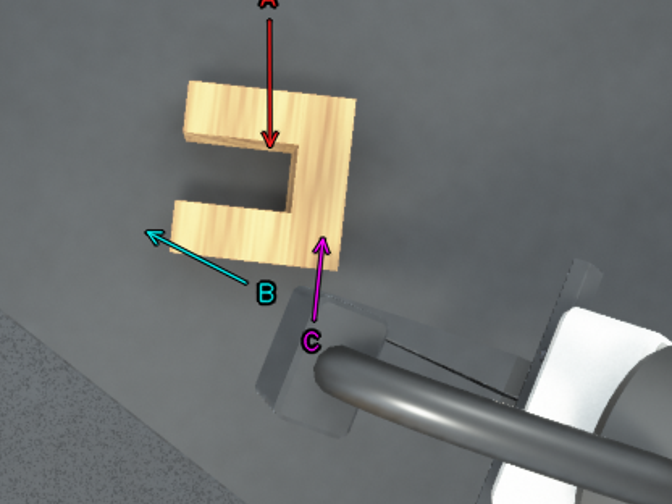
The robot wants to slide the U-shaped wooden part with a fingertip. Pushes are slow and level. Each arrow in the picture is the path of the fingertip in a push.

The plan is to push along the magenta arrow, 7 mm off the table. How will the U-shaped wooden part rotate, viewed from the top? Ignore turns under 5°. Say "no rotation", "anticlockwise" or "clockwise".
anticlockwise

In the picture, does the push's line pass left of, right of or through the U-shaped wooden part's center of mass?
Right of it

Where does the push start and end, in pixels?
From (314, 319) to (322, 239)
